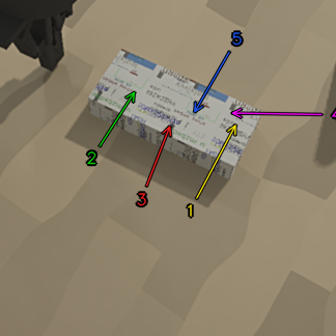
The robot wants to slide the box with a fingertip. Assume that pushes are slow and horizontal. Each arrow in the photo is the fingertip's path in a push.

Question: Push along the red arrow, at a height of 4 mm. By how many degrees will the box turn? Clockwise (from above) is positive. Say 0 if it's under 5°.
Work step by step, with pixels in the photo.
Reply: The push goes from (146, 186) to (169, 126).
In the photo, it goes mostly up.
The center of mass is at (174, 112). Projected to the push's height, it's at (173, 117).
The push's line passes through the center of mass.
Pushing up, through the center of mass, slides it with almost no turn.
Answer: 0
